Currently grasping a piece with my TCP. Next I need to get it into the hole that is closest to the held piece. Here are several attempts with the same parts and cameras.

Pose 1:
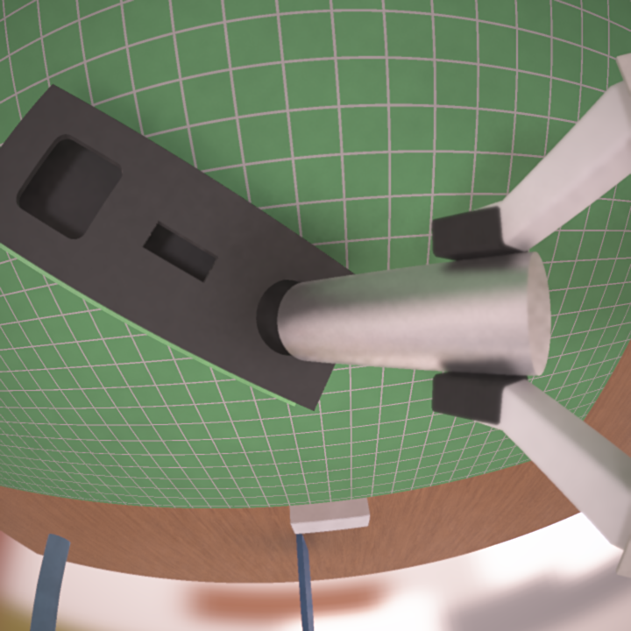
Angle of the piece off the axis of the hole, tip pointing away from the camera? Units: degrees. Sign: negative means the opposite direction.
-15
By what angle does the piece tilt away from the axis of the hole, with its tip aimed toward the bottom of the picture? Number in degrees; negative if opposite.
2
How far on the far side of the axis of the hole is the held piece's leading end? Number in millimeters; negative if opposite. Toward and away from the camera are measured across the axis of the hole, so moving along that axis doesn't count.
1.6

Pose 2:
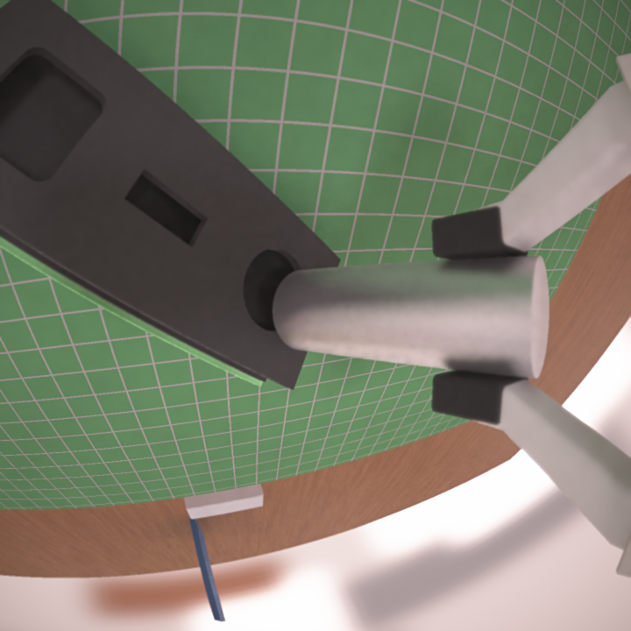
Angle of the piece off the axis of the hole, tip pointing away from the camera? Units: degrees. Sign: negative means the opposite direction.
3
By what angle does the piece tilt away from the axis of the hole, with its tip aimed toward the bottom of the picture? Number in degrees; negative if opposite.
1
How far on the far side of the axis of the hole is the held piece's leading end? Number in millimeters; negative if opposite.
6.2

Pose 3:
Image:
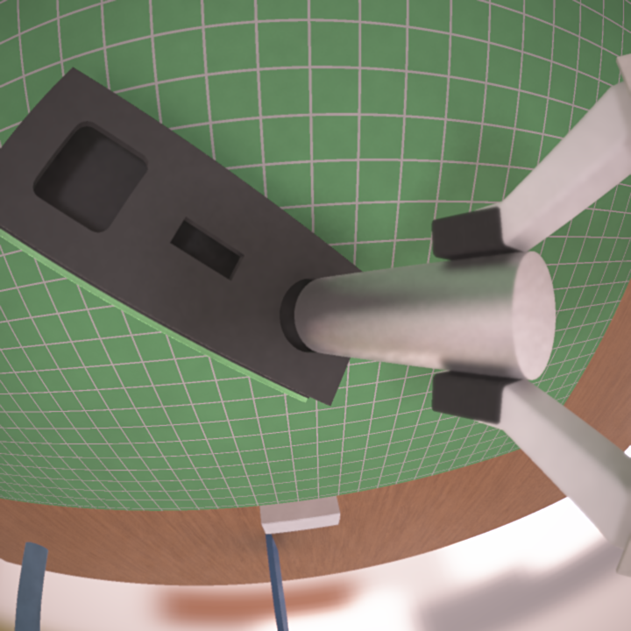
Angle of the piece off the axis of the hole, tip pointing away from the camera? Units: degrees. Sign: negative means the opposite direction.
0
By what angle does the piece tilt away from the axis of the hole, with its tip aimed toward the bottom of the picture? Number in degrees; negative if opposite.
0
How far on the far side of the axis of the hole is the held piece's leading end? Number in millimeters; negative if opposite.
0.0

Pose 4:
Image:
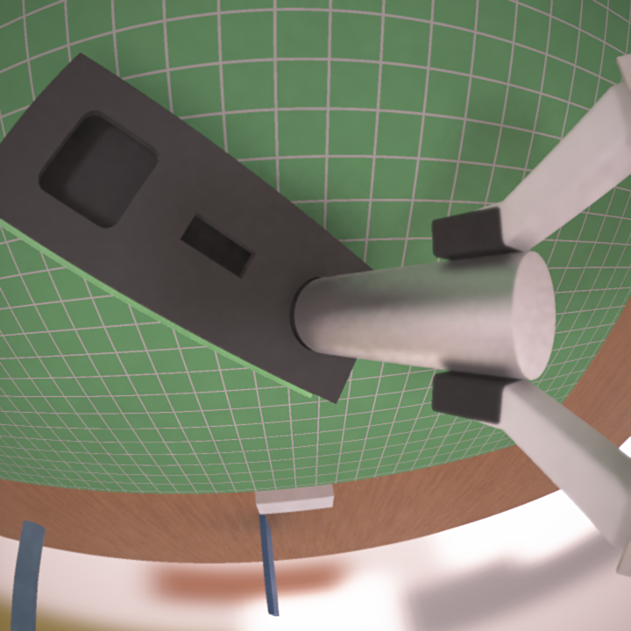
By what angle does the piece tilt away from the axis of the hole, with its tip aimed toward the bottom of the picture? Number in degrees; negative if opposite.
4
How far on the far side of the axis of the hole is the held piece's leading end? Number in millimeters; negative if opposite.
-2.3

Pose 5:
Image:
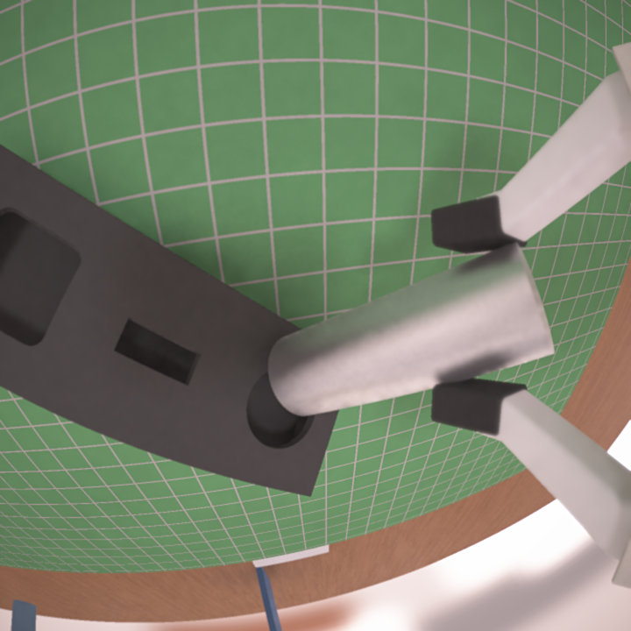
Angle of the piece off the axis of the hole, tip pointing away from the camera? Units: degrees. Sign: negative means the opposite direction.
-8
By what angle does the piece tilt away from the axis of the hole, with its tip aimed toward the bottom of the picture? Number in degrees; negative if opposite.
16

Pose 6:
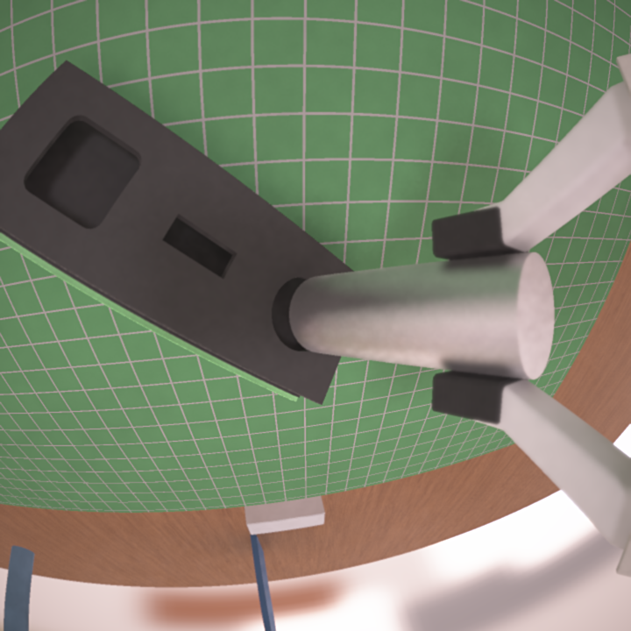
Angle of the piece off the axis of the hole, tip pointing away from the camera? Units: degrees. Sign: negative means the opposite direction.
0
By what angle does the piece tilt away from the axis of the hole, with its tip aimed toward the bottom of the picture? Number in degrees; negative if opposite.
0
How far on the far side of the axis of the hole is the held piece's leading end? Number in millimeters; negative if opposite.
-0.2
